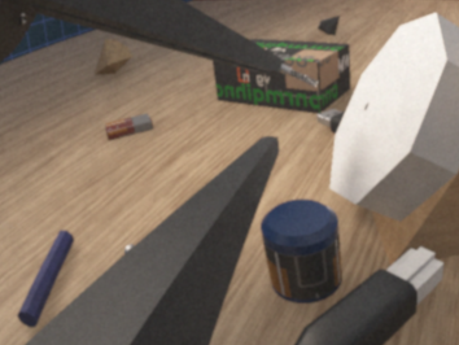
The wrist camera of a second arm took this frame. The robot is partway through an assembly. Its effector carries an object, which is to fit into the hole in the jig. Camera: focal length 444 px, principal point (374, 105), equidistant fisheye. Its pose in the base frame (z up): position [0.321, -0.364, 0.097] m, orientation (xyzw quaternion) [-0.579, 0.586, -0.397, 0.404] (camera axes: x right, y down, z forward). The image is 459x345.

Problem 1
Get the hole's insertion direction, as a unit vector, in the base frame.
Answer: [0.17, -0.83, -0.53]
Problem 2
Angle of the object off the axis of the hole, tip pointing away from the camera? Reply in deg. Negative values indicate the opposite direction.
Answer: -9.0
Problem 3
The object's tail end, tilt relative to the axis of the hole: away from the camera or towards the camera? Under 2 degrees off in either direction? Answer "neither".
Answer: Away
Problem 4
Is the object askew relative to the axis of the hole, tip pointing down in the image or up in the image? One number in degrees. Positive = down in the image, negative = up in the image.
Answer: -1.6
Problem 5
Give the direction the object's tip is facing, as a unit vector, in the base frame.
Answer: [0.03, -0.88, -0.47]
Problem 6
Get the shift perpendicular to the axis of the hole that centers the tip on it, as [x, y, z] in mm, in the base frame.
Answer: [-0.2, -0.5, 0.7]
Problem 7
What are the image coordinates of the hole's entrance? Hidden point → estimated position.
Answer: (366, 106)
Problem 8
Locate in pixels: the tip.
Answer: (316, 84)
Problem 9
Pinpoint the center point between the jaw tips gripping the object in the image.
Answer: (276, 68)
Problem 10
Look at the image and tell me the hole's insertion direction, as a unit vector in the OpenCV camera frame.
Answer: [0.84, 0.42, 0.34]
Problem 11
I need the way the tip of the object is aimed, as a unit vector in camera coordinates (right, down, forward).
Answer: [0.89, 0.41, 0.19]
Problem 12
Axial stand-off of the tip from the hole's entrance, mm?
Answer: 21.0 mm
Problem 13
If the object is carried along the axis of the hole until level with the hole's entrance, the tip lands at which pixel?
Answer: (365, 108)
